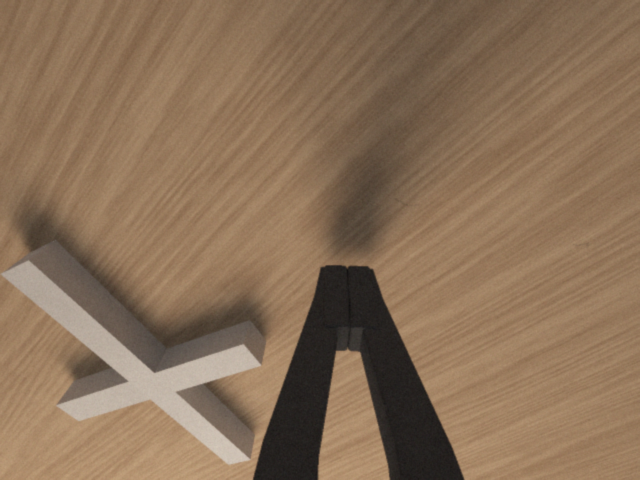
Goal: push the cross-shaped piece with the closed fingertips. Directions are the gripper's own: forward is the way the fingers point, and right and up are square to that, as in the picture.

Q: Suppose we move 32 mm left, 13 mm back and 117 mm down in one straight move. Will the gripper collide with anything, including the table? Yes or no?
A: No
